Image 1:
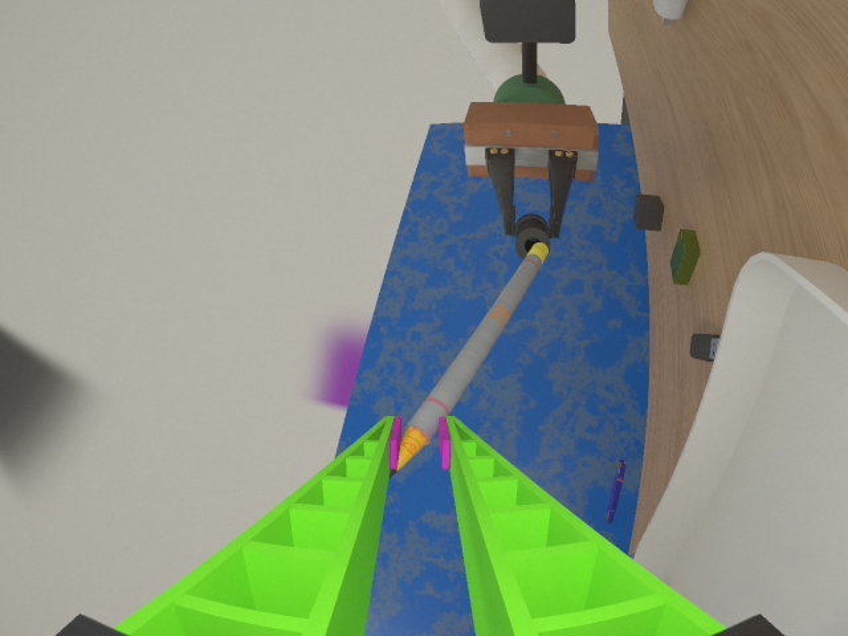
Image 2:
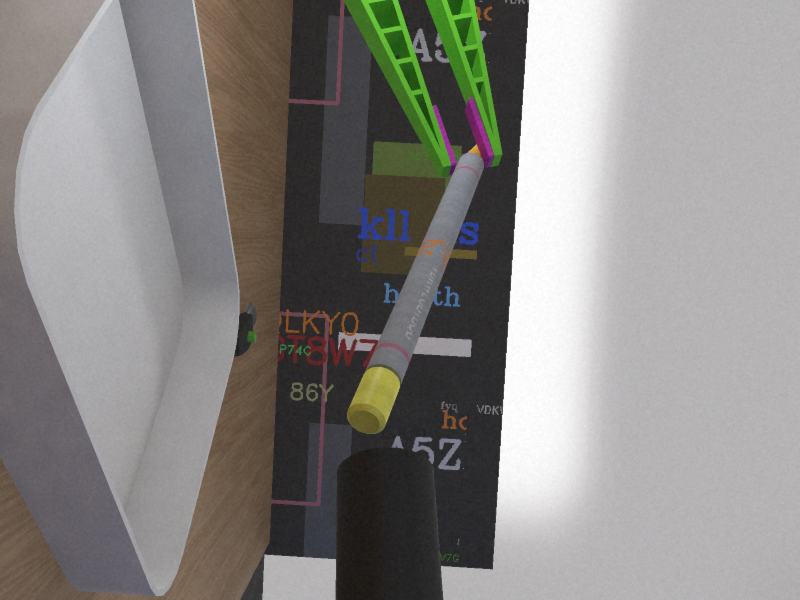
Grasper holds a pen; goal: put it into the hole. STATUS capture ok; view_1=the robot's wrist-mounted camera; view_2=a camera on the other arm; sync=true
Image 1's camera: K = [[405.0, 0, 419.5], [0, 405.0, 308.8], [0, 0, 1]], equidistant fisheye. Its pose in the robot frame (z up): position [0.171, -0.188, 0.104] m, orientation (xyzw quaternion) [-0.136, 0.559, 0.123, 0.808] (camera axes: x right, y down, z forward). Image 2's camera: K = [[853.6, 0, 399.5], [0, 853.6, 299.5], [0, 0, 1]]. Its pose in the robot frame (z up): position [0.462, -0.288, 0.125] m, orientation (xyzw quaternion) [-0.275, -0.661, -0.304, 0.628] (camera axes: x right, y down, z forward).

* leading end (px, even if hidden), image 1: [541, 249]
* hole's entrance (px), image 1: [533, 245]
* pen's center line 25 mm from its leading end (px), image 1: [526, 272]
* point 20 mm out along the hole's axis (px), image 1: [533, 254]
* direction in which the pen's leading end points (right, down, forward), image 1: [0.50, -0.53, 0.69]
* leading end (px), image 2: [364, 422]
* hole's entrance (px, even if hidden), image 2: [385, 473]
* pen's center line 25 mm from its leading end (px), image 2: [395, 347]
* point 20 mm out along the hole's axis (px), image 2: [382, 388]
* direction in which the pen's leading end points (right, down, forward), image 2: [-0.24, 0.55, -0.80]
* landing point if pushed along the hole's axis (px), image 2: [365, 471]
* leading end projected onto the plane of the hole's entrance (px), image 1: [540, 244]

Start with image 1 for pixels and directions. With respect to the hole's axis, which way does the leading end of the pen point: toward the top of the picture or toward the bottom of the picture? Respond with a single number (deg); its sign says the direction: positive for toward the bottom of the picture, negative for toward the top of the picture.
-14

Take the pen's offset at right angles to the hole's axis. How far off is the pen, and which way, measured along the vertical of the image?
1.0 mm toward the top

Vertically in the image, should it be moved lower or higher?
Lower

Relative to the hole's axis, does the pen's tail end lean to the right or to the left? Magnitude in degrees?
16 degrees left

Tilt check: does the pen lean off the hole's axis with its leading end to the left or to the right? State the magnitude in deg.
16 degrees right
